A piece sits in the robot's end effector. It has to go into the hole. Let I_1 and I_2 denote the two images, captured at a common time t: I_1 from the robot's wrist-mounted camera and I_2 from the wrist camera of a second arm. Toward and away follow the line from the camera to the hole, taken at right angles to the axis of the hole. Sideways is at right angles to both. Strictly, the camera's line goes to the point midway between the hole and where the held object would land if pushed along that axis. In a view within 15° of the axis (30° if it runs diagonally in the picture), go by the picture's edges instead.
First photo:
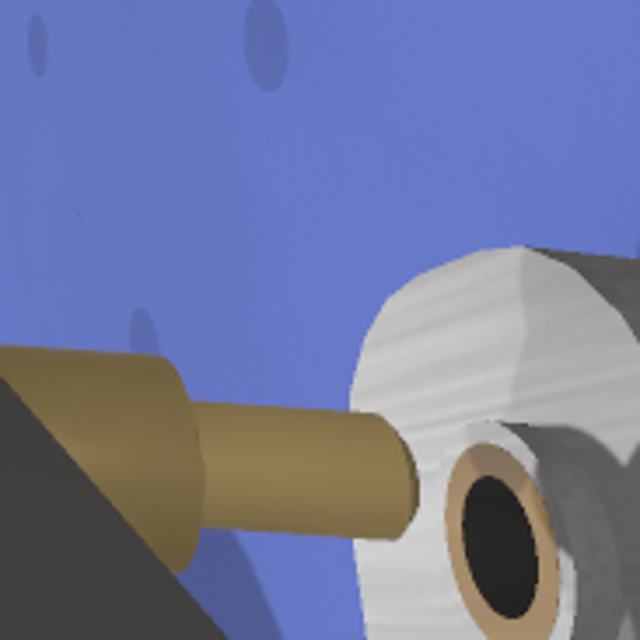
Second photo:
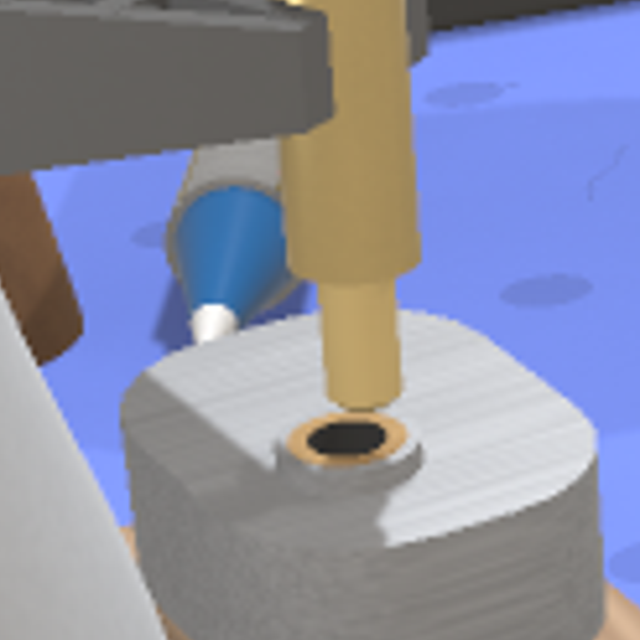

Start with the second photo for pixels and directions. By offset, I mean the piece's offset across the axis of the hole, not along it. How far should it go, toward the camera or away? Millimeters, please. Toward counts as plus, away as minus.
-2 mm
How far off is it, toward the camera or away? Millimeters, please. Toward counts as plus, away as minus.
+2 mm
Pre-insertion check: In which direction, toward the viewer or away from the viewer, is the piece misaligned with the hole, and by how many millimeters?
Toward the viewer, 2 mm
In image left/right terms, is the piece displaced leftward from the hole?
No
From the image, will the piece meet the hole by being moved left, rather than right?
Yes
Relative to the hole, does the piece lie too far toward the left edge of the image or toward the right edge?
It lies too far toward the right edge.
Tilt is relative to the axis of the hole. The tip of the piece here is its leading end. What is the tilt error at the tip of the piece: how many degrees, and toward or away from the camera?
3° toward the camera
